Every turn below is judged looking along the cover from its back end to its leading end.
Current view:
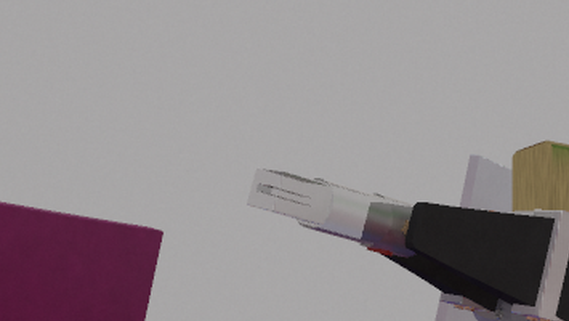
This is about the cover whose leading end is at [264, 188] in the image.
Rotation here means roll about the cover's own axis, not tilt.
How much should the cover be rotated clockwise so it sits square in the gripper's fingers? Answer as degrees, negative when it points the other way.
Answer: 4
